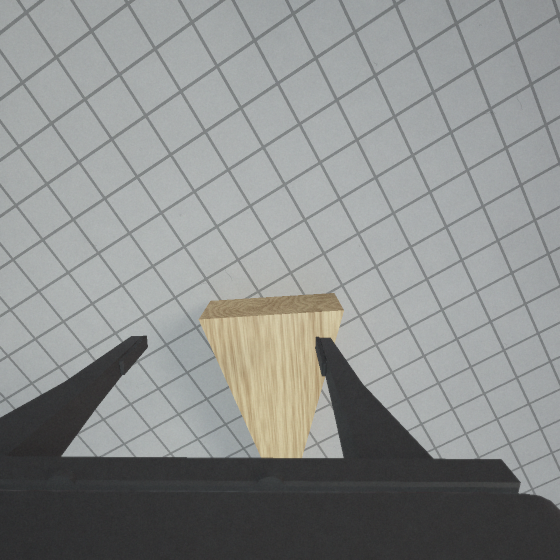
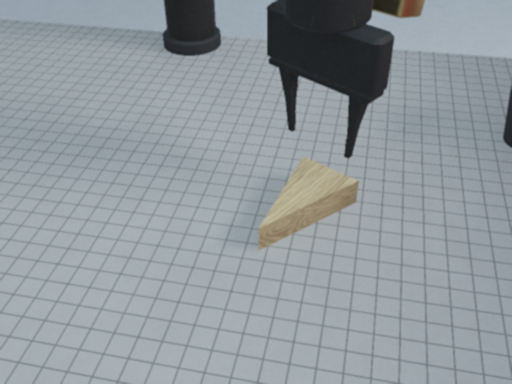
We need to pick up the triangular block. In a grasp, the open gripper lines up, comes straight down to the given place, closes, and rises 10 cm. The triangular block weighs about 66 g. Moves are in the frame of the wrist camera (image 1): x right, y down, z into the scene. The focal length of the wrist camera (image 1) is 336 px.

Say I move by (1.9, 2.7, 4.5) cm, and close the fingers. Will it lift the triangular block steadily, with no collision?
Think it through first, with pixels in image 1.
Open fingertips: (217, 377) and (342, 378)
Their height above the table: 1.6 cm
Way in: clear.
The fingers overlap it by 1.2 cm from their tips.
Width at the pads: 4.5 cm
Once gripped, the pads press on it about 15° from head-on.
Weight: about 66 g
Center of mass: (276, 374), 0.1 cm horizontally from the middle of where it's gripped
The pads can hold that.
Answer: Yes

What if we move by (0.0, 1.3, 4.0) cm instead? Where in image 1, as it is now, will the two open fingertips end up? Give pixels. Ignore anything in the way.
(178, 352) and (307, 353)

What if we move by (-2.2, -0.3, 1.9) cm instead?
(115, 326) and (262, 327)

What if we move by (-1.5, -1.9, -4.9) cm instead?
(6, 300) and (274, 302)

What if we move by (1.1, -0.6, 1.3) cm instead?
(185, 321) and (337, 322)

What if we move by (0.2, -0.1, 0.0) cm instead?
(153, 339) and (320, 341)

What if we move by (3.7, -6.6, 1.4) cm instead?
(246, 184) and (397, 186)

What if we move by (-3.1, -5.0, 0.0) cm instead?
(68, 214) and (235, 215)

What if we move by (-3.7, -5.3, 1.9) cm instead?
(83, 216) and (229, 218)
